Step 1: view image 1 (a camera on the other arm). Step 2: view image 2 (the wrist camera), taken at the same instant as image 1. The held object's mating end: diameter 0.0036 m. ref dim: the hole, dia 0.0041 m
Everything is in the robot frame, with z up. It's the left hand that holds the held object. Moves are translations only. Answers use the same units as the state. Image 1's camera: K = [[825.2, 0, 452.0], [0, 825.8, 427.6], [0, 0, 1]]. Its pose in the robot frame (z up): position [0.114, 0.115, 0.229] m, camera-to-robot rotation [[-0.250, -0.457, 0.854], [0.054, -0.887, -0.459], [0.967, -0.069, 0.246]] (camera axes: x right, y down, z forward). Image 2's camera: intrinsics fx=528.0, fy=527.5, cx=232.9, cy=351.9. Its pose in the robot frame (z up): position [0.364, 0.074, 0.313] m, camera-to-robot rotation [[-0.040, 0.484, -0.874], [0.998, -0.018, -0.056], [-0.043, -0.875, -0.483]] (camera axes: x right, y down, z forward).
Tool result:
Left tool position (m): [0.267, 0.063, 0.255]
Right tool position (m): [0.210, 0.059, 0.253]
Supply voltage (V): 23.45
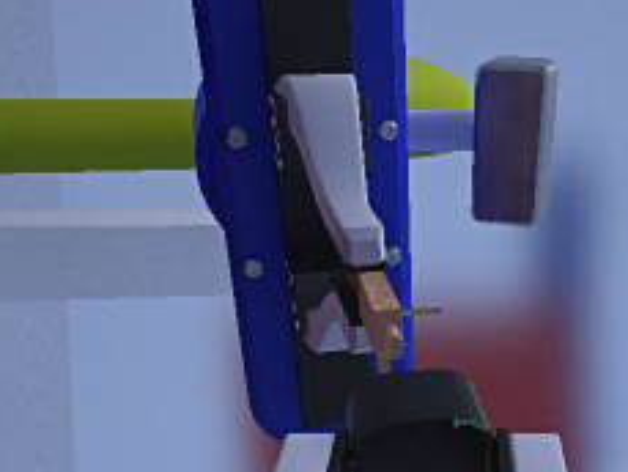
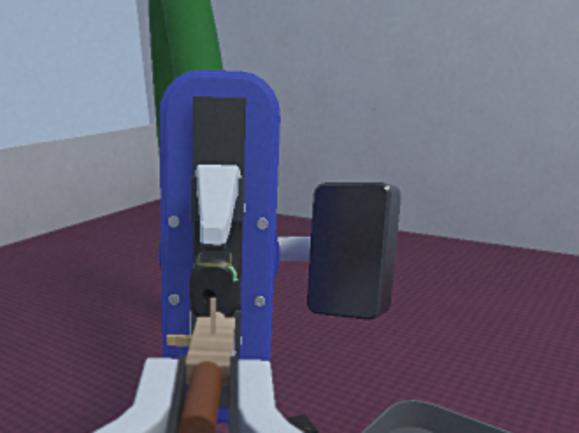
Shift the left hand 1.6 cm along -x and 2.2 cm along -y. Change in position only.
[-0.016, -0.022, 0.000]
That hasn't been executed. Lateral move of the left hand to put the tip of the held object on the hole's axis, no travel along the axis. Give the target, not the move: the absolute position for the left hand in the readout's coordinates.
[0.267, 0.060, 0.255]
